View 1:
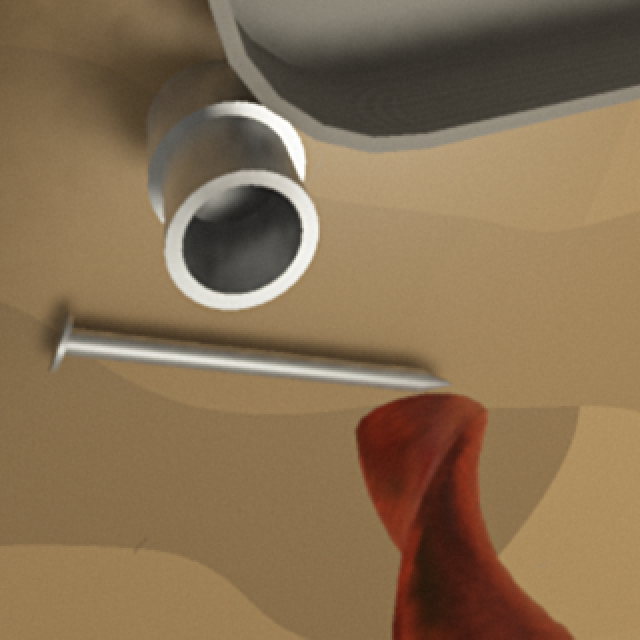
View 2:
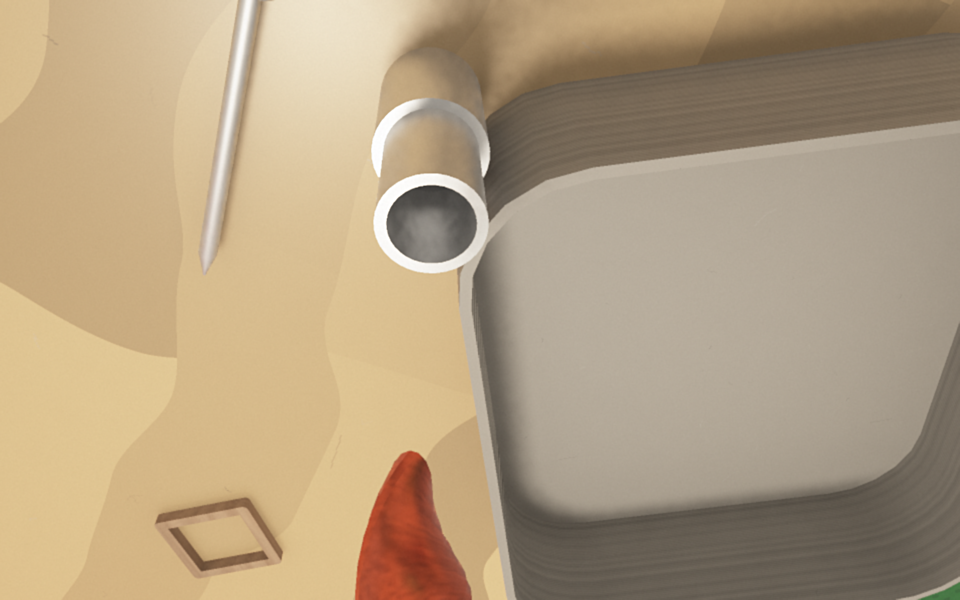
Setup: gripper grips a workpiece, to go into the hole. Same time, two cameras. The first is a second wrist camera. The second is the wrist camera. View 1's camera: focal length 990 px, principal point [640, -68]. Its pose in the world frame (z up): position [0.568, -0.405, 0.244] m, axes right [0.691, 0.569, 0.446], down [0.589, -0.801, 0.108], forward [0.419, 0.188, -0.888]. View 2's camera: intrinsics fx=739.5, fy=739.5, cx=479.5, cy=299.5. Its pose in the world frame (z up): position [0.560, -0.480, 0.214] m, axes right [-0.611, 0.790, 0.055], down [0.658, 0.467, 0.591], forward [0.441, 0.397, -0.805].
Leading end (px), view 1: [420, 421]
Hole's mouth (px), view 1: [244, 239]
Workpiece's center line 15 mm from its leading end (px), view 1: [445, 512]
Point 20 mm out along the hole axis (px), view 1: [259, 305]
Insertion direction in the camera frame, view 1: [-0.45, -0.11, 0.89]
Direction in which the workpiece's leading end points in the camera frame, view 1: [-0.35, -0.06, 0.94]
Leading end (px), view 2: [410, 488]
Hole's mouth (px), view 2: [431, 225]
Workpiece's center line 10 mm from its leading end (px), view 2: [412, 549]
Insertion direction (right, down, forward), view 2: [-0.06, -0.59, 0.80]
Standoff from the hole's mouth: 45 mm
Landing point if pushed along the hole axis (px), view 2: [415, 288]
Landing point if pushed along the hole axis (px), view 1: [342, 248]

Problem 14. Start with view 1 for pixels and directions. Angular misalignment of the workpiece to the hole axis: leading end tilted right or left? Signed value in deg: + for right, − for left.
+5

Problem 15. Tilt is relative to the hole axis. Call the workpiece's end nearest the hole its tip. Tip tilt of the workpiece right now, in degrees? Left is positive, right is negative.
-5°

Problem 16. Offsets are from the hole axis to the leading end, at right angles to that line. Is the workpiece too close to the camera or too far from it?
Too far

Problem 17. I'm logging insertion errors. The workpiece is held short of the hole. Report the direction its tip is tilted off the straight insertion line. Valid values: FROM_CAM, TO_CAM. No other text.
FROM_CAM

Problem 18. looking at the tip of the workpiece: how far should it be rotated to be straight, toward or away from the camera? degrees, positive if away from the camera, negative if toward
-4°

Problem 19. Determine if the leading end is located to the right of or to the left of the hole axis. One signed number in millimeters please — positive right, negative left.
+11

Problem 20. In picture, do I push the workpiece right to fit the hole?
No
